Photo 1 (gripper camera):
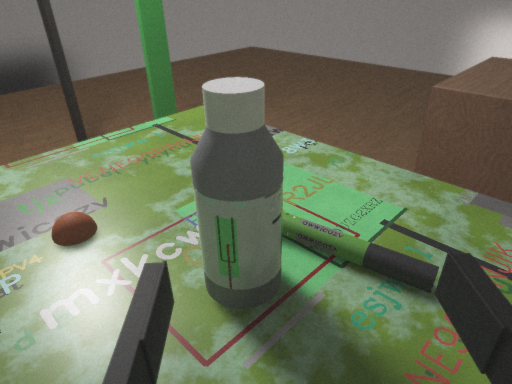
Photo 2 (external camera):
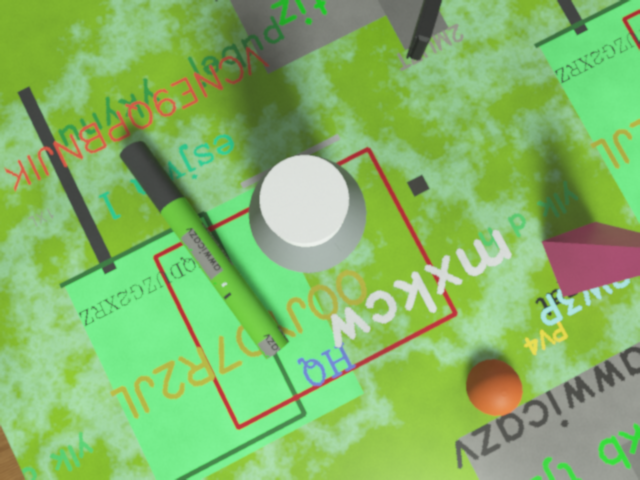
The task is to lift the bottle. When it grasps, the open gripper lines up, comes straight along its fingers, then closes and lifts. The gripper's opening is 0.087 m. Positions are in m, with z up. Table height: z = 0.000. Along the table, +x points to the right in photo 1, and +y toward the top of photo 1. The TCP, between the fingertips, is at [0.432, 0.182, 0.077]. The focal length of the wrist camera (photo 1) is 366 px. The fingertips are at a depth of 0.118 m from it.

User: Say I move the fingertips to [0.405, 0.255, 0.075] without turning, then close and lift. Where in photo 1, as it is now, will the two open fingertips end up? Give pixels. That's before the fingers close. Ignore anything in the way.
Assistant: [147, 180] and [321, 175]

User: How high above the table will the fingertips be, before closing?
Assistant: 0.075 m

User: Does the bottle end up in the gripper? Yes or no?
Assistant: Yes

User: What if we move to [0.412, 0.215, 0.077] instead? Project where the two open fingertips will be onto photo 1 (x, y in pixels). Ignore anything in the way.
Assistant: [137, 221] and [353, 215]

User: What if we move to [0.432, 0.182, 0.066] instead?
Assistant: [175, 305] and [432, 297]

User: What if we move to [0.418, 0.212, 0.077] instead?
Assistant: [151, 226] and [372, 220]

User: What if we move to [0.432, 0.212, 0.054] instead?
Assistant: [192, 270] and [396, 264]

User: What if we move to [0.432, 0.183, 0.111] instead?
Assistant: [155, 187] and [466, 178]

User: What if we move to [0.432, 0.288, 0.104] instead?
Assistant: [203, 100] and [366, 95]
